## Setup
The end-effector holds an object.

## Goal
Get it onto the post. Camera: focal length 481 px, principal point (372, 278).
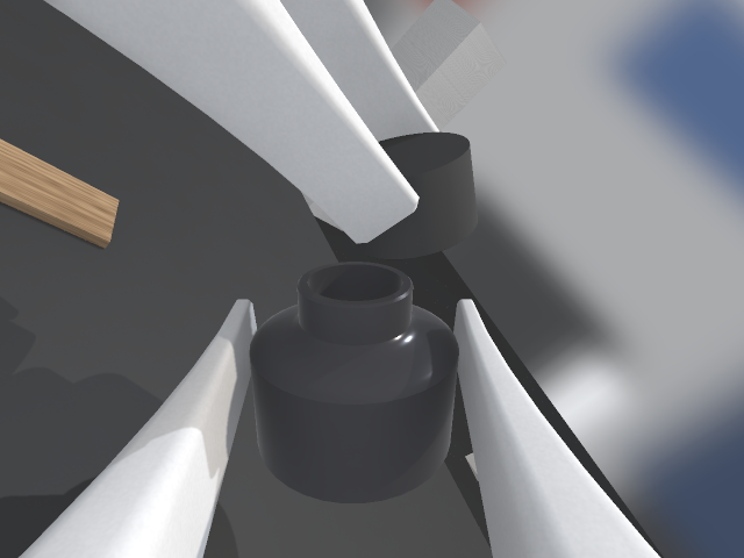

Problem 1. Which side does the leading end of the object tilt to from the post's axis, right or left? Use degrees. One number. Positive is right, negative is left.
13
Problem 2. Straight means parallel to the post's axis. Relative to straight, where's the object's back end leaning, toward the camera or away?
It's leaning toward the camera.
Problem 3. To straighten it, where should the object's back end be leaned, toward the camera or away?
It should be leaned away from the camera.
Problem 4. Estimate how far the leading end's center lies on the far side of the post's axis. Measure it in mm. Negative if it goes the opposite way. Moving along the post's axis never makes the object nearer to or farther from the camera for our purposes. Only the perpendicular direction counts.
7.2
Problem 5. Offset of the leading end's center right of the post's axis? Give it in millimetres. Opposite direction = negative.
14.2
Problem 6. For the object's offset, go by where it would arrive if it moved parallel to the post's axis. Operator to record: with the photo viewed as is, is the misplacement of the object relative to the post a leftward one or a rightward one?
Rightward
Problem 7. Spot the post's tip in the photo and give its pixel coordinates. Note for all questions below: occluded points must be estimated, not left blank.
(355, 280)
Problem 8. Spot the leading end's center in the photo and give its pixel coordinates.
(413, 227)
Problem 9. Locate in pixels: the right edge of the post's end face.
(410, 282)
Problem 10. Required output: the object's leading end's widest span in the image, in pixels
129 px
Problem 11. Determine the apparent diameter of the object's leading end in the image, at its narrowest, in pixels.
55 px
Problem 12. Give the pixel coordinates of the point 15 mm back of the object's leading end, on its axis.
(402, 171)
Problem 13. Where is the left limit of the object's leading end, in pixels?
(351, 238)
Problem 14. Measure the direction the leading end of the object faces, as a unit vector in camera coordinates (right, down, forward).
[0.21, 0.84, 0.50]
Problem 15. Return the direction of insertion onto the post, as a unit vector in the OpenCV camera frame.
[-0.02, 0.92, 0.38]
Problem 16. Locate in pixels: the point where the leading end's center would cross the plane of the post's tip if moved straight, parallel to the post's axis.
(410, 271)
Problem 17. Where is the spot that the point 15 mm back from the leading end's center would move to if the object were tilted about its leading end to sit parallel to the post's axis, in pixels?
(416, 168)
